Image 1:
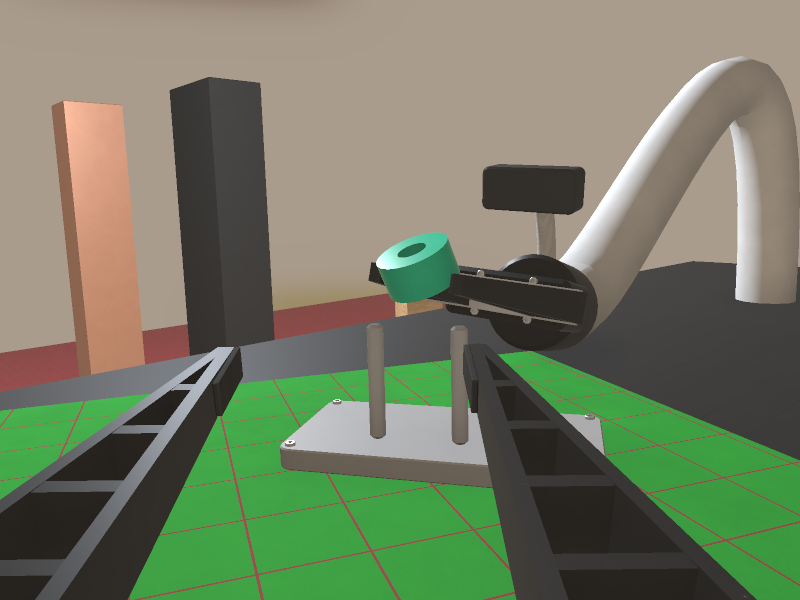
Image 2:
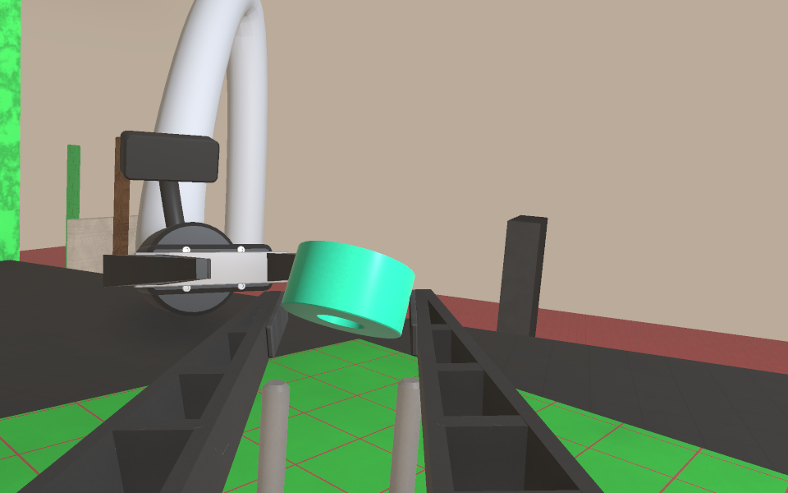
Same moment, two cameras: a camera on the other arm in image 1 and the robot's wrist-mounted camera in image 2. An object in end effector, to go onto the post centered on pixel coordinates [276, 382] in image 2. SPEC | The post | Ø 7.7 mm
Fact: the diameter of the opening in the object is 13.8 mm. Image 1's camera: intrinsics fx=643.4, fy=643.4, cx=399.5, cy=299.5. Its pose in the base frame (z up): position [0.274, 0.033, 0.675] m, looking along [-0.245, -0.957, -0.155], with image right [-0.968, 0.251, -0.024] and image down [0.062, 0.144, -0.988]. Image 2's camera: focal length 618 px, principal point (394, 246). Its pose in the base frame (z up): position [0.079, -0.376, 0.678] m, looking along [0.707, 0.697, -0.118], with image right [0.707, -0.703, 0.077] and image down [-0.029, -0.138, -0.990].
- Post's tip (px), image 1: (458, 326)
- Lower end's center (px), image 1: (424, 283)
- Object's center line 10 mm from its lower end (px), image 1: (417, 264)
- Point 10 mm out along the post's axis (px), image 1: (458, 304)
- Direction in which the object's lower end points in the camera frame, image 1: [0.36, 0.85, 0.39]
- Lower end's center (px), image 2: (340, 321)
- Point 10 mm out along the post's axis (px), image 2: (278, 347)
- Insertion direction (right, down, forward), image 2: [-0.08, 0.99, 0.12]
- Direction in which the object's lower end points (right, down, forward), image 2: [-0.23, 0.93, -0.28]
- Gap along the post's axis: 19 mm
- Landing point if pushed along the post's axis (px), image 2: (336, 386)
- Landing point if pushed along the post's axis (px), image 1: (425, 323)

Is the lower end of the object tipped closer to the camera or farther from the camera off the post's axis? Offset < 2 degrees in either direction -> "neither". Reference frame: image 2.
Closer

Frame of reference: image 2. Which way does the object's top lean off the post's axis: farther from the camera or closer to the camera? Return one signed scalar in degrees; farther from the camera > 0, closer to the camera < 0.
22

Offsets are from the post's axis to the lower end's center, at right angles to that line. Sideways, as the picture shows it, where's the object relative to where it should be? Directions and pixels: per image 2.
Too far right

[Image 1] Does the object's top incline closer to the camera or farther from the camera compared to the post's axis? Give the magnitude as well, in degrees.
17 degrees closer

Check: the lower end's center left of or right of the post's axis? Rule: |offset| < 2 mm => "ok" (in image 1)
Left

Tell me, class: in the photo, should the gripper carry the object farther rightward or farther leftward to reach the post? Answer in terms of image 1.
It should carry it farther rightward.
